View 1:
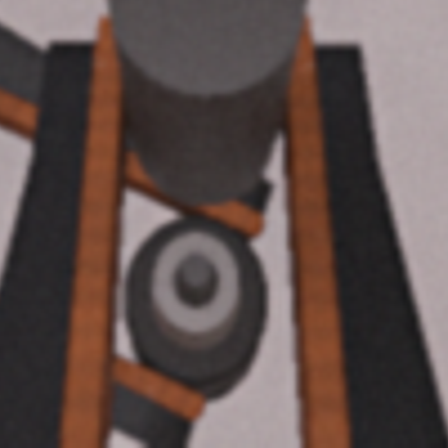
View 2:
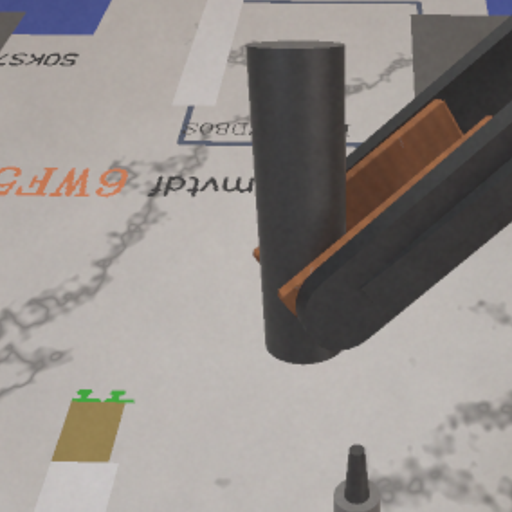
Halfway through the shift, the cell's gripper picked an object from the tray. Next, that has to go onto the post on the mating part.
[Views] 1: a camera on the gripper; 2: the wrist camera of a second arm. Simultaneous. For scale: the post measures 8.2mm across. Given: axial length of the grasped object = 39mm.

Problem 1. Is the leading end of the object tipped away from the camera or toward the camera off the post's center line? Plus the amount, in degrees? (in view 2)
0.0°
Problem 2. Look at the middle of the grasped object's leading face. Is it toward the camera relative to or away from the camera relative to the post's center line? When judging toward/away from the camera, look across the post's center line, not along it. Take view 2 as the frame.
toward
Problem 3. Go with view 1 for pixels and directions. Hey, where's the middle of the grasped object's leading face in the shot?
(204, 124)
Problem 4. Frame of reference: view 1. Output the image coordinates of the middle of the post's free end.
(196, 269)
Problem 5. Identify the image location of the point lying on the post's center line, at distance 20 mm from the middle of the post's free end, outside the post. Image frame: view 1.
(196, 235)
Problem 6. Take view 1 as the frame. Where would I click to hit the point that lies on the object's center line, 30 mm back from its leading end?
(206, 24)
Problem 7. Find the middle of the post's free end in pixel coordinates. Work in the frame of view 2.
(356, 449)
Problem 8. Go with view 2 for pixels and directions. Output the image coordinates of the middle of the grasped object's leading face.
(306, 343)
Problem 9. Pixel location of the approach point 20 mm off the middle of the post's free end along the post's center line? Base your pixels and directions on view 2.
(356, 336)
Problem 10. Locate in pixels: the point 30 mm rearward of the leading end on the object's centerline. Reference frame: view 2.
(298, 122)
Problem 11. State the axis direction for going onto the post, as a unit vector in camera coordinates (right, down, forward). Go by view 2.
[0.00, 0.92, 0.40]
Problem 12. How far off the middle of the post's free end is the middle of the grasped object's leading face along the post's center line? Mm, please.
20.2 mm
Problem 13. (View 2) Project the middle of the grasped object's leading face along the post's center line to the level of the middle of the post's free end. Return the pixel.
(310, 459)
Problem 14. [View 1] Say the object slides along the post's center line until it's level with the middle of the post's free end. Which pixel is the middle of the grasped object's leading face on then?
(202, 171)
